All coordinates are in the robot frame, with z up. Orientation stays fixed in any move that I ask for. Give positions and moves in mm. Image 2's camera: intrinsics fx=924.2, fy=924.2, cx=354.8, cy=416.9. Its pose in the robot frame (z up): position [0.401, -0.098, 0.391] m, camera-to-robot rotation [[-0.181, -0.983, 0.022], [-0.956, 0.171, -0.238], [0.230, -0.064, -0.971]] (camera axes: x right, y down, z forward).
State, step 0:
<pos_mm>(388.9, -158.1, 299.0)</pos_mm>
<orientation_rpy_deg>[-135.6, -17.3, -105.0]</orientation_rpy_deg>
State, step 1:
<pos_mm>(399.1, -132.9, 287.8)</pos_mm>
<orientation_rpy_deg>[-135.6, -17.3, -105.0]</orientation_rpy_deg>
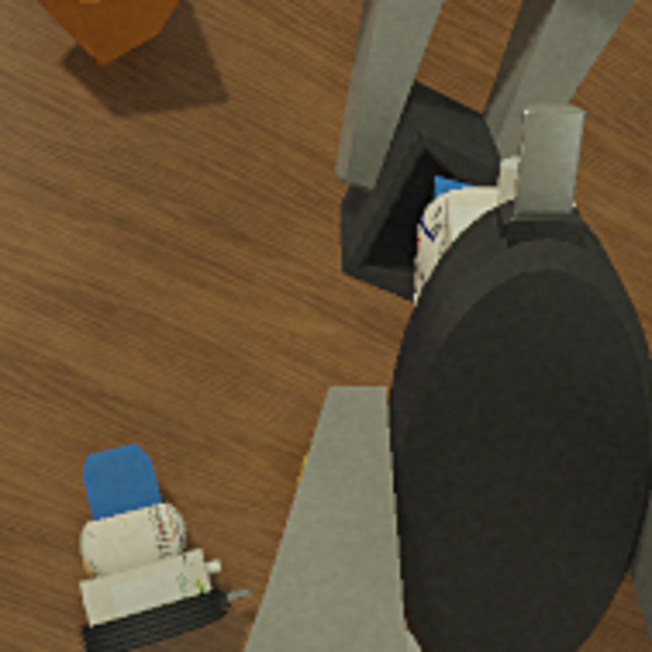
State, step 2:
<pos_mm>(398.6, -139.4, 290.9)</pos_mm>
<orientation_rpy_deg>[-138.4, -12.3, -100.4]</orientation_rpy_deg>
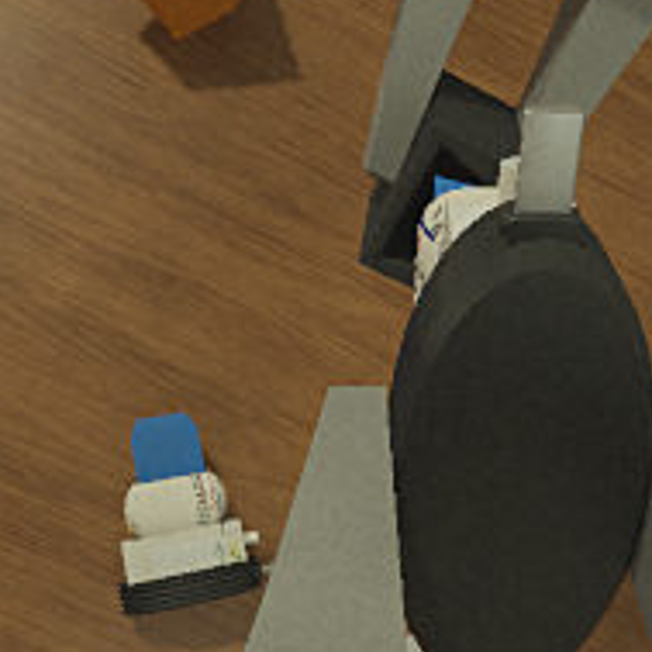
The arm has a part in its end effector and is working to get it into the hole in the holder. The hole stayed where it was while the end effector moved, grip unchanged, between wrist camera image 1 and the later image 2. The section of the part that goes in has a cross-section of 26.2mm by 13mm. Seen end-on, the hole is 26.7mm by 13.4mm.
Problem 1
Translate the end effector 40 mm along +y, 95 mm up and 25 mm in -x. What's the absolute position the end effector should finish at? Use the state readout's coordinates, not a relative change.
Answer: (373.6, -99.4, 385.9)
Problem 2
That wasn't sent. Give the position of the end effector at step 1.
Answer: (399.1, -132.9, 287.8)
